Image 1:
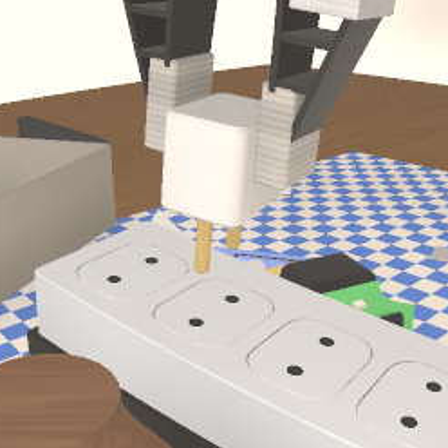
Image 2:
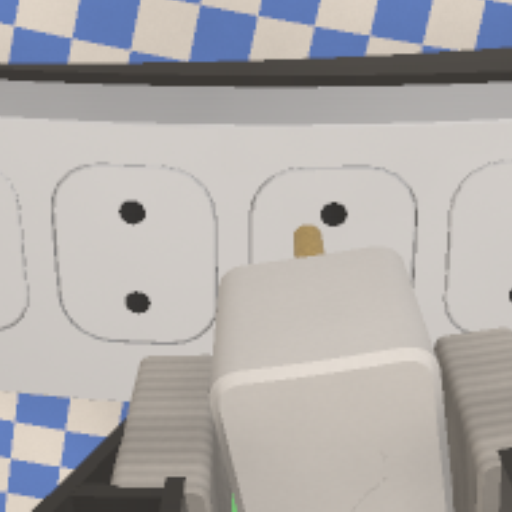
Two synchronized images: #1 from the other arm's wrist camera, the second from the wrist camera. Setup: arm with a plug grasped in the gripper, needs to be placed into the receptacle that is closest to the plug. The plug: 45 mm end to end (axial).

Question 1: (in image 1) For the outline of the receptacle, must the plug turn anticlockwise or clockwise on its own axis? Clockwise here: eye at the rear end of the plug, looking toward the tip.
clockwise
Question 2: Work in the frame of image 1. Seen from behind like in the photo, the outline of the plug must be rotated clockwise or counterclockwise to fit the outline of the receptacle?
clockwise
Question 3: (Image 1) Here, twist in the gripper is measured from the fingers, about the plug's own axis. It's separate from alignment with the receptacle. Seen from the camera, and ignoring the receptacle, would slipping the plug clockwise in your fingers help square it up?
Yes
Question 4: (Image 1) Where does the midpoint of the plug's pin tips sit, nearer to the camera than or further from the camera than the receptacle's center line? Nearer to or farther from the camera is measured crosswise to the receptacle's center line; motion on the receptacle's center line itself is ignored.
nearer
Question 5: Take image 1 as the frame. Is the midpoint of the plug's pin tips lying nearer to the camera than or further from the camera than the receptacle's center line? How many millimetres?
8 mm nearer
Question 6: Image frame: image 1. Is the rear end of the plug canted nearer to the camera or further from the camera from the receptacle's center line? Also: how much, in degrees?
1 degree further
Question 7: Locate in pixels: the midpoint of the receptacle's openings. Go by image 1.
(214,310)
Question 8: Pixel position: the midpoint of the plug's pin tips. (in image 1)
(217,258)
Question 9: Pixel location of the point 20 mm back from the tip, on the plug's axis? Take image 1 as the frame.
(223,195)
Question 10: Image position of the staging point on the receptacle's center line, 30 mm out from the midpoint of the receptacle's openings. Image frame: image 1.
(221,226)
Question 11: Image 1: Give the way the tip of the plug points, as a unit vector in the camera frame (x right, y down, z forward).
[-0.13, 0.93, 0.33]
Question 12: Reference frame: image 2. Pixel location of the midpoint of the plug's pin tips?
(315,288)
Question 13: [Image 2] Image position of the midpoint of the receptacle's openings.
(332,260)
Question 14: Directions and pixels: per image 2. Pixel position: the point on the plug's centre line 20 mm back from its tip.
(324,356)
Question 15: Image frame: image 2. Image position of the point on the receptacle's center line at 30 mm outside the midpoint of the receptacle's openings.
(346,345)
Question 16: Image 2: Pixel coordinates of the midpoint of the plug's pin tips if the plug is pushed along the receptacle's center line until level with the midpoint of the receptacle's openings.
(309,228)
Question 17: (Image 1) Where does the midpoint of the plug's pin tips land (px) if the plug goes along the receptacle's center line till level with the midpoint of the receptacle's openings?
(212,324)
